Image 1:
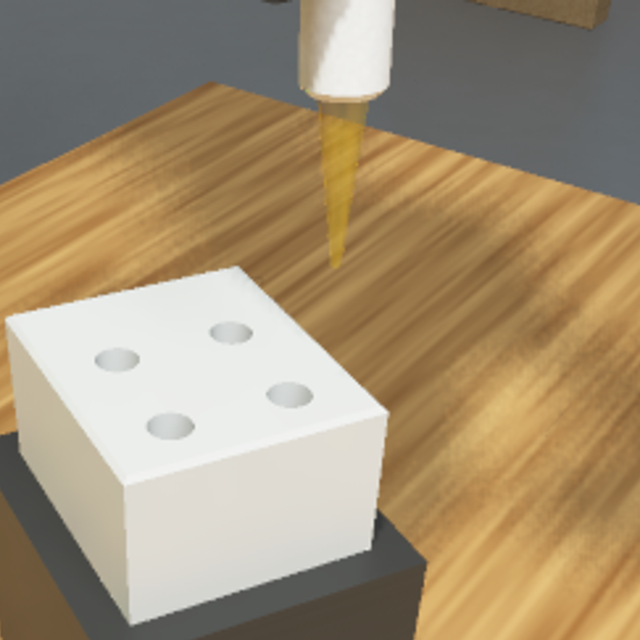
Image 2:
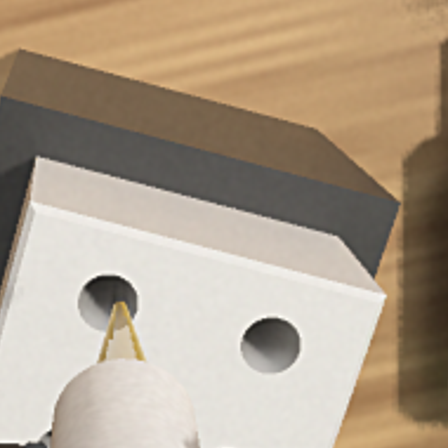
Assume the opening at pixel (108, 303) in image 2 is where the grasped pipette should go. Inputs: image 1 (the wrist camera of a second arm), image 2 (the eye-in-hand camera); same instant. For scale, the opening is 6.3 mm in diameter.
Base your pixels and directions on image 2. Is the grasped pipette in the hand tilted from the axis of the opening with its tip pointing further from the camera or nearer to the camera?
nearer
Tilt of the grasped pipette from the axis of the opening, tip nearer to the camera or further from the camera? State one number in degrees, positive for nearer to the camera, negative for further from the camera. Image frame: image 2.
4
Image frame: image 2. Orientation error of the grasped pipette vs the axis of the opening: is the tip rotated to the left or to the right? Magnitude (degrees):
right, 2°
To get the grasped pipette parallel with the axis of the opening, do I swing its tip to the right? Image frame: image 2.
no
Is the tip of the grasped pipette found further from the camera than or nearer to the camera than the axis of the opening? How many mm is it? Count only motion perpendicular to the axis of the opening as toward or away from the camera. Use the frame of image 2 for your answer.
nearer, 6.5 mm
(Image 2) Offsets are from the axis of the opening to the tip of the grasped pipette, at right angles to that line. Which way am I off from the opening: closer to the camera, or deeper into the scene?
Closer to the camera.
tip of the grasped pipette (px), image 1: x=335, y=266
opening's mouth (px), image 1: x=289, y=394
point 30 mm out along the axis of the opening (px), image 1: x=303, y=175
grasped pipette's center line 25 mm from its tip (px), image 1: x=345, y=39
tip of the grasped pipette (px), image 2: x=120, y=307
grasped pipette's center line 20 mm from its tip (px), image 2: x=123, y=419
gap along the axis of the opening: 21.3 mm
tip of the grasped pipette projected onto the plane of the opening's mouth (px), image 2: x=112, y=242
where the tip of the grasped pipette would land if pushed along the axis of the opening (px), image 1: x=322, y=417
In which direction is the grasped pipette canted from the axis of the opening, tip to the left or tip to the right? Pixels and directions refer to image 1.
right
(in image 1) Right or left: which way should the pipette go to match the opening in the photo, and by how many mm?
Left, 4.5 mm
